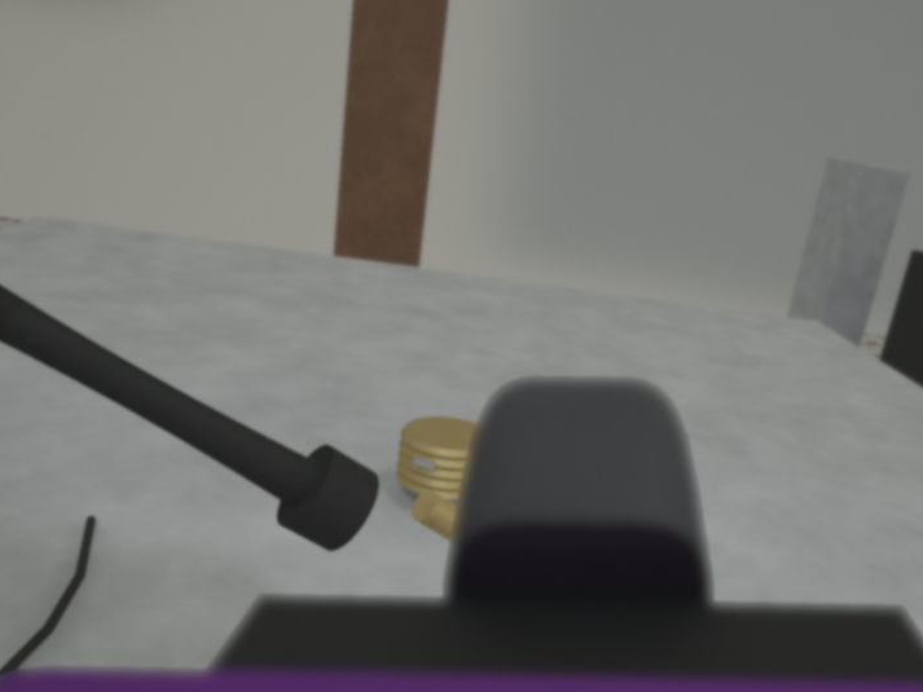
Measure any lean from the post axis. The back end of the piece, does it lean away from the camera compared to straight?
Yes
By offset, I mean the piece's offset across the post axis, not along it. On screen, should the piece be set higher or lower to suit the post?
higher
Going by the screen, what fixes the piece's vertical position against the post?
Bring it higher
